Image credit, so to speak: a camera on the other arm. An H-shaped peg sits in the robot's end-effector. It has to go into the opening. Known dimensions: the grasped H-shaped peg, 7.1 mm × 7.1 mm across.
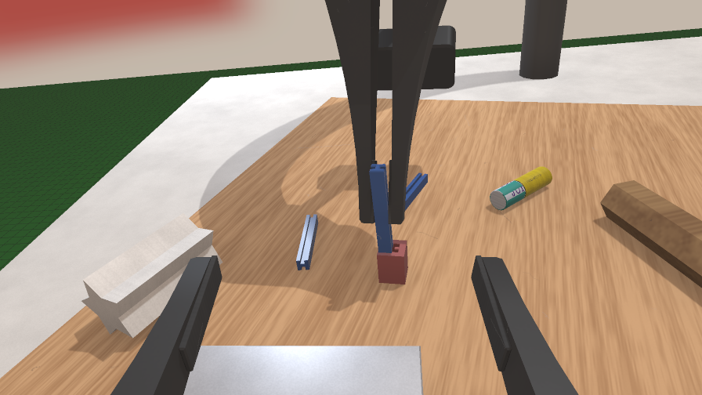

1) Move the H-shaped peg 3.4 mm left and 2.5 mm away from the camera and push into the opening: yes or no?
No. That move goes the wrong way. Tilt the H-shaped peg's tail end 4 deg away from the camera, pivoting on its leading end. Move the H-shaped peg 3.4 mm right and 2.5 mm away from the camera. Then guide it straight in.
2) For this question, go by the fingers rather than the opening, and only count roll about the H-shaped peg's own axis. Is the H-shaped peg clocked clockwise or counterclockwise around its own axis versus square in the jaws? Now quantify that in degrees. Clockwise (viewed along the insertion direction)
Hard to tell from this view: somewhere between 10 deg clockwise and 21 deg counterclockwise. I'd look again from closer, or from another side.
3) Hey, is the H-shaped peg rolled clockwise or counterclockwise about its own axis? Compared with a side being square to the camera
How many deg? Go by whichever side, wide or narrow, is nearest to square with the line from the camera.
Hard to tell from this view: somewhere between 30 deg clockwise and 0 deg. A closer look or another angle would help.
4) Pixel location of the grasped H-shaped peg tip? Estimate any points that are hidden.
(386, 249)
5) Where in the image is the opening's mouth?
(392, 247)
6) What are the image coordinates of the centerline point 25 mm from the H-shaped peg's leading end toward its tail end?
(382, 211)
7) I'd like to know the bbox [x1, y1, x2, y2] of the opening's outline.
[384, 243, 399, 252]
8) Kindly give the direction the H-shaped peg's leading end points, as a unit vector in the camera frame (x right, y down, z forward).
[0.12, 0.83, 0.55]
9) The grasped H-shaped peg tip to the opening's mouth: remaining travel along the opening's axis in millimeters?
1.0 mm
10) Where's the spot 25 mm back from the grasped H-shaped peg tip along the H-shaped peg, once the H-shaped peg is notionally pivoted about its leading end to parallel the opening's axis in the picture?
(383, 210)
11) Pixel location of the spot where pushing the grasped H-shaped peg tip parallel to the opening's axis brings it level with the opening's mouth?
(386, 250)
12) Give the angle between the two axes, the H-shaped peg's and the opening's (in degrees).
4
